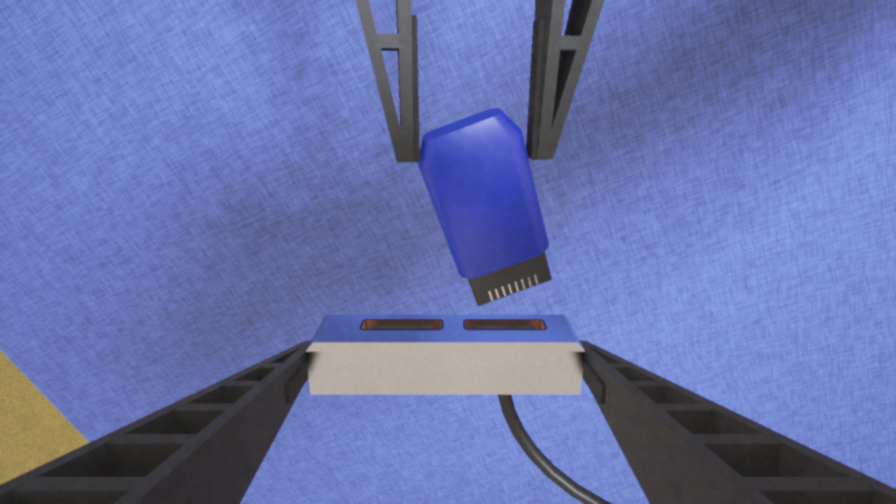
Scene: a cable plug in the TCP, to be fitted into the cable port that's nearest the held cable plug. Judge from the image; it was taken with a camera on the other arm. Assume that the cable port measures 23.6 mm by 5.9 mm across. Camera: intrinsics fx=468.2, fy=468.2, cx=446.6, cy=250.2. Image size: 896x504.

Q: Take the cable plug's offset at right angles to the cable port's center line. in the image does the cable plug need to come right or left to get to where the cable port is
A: left
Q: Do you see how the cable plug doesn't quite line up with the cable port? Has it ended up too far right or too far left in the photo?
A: It's ended up too far right.
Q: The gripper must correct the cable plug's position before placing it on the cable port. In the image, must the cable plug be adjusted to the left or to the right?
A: To the left
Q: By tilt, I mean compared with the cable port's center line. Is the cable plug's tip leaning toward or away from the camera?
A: It's leaning away from the camera.
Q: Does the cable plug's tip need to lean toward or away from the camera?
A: It needs to lean toward the camera.
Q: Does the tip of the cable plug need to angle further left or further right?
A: Further left
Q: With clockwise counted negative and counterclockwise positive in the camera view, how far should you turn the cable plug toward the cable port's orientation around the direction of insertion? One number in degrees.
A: -7°
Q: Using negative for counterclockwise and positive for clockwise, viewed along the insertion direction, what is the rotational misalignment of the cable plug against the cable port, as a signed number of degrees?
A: -7°
